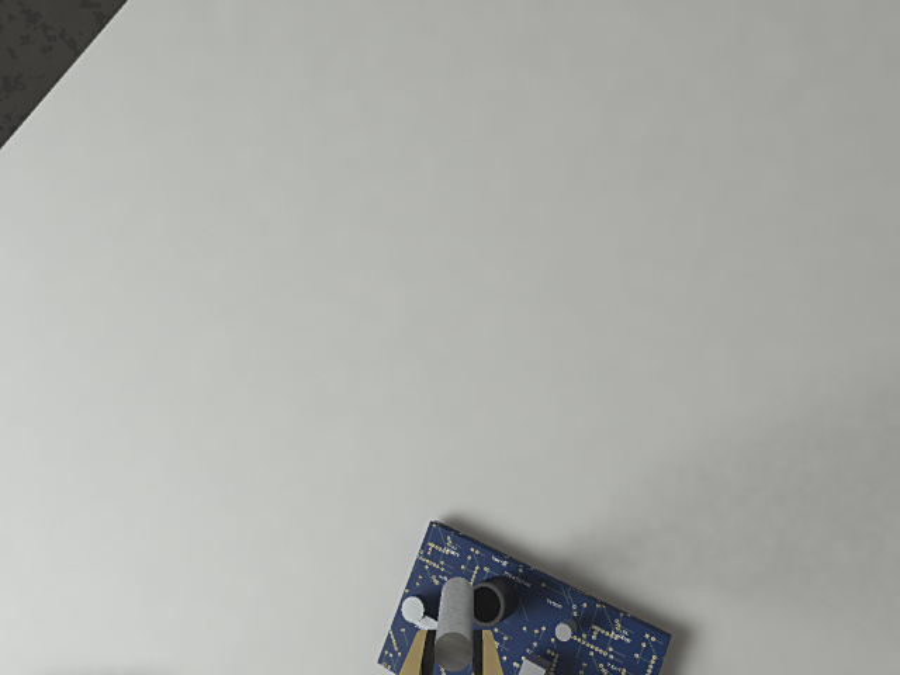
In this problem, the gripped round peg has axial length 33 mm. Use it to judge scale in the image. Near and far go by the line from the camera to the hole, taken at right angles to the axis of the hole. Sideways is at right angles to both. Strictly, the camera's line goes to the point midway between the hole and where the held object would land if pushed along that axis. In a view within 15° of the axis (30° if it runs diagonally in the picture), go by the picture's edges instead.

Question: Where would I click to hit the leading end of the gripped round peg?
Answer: (457, 593)
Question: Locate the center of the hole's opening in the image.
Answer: (484, 604)
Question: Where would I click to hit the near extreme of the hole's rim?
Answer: (498, 598)
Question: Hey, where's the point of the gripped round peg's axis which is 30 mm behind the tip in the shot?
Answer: (453, 645)
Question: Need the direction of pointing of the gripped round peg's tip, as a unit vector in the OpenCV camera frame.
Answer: [0.04, 0.01, 1.00]
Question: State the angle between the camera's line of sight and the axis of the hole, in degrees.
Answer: 21°
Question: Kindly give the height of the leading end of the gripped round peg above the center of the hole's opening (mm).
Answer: 17 mm
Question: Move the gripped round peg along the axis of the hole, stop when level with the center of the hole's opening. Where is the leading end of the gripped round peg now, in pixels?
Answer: (478, 584)
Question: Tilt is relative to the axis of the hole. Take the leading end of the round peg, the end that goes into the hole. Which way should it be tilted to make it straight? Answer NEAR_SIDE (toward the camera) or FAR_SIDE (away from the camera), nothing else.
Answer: NEAR_SIDE
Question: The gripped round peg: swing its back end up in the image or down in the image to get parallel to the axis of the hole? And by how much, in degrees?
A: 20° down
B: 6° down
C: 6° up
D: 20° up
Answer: D
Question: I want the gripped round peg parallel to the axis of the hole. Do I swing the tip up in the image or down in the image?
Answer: down
